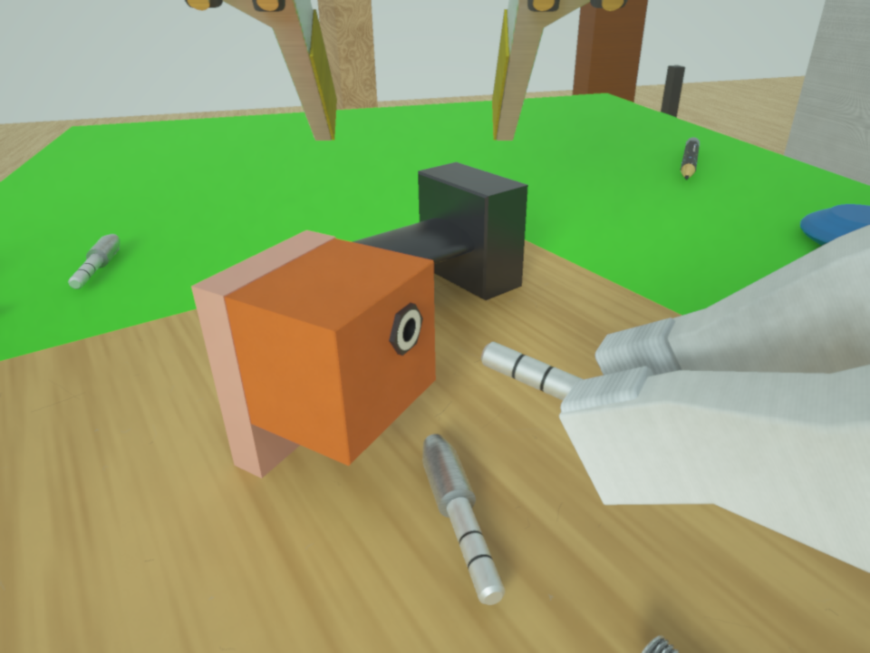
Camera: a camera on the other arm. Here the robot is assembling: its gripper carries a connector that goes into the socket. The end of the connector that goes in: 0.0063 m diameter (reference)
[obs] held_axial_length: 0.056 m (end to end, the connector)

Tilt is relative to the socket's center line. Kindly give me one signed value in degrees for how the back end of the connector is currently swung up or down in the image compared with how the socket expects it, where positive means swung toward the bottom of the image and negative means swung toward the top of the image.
+7°

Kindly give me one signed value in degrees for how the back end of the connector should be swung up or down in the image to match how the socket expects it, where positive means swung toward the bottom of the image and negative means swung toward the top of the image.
-7°

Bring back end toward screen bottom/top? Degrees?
Toward screen top, 7°

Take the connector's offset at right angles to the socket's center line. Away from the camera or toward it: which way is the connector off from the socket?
toward

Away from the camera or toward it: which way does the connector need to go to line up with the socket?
away

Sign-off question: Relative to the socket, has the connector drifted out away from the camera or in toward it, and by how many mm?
In toward the camera, 1.5 mm
